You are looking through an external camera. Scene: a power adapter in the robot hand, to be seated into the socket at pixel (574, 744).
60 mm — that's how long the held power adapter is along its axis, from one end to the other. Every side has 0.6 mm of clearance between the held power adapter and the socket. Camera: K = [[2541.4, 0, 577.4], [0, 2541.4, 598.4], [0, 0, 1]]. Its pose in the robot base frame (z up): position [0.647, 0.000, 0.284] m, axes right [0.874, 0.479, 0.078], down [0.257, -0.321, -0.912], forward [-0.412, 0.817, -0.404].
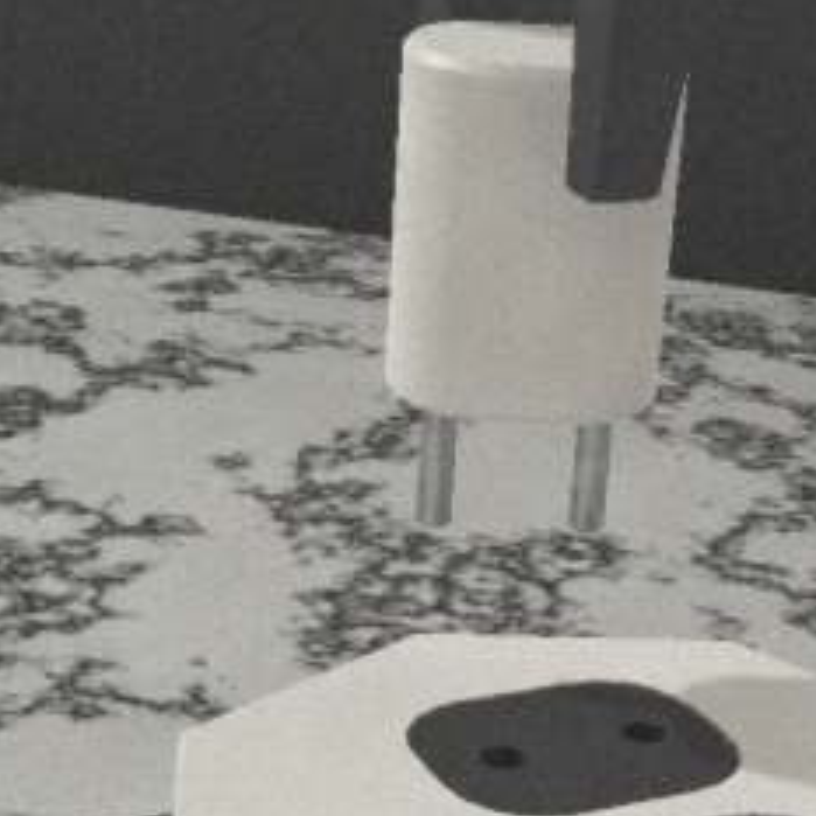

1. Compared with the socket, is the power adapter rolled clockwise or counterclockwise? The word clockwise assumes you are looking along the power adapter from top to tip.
clockwise
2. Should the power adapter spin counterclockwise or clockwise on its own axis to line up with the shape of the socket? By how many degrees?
counterclockwise, 22 degrees
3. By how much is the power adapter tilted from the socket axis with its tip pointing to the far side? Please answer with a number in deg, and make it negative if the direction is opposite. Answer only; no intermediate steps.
0
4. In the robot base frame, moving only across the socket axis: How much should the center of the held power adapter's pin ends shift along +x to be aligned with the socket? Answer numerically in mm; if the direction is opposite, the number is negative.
19.3
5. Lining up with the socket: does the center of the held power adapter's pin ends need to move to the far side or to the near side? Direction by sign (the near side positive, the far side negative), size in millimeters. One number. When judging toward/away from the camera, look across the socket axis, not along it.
22.8
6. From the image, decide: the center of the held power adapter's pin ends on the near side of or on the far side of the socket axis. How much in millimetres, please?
far side, 22.8 mm
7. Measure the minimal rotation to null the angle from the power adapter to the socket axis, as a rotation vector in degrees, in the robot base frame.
[0, 0, 0]
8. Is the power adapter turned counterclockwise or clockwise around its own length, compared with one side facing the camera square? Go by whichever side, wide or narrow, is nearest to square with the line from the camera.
counterclockwise
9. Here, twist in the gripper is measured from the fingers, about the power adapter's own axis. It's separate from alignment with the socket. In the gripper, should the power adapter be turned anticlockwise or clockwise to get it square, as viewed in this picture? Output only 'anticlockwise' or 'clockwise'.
anticlockwise
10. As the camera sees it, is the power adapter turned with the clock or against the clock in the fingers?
with
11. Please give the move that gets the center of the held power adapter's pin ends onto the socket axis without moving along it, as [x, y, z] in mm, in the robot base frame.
[19.3, -15.6, 0.0]
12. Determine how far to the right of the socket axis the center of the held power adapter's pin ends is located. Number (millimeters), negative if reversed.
-9.9
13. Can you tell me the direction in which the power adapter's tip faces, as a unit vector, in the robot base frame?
[0.00, 0.00, -1.00]
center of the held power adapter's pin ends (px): [509, 526]
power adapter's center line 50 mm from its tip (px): [540, 127]
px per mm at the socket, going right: 8.4
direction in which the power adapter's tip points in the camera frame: [-0.08, 0.91, 0.40]
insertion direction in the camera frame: [-0.08, 0.91, 0.40]
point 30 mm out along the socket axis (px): [594, 510]
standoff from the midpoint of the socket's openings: 17.9 mm
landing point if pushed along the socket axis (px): [500, 656]
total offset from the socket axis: 24.8 mm
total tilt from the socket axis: 0 degrees
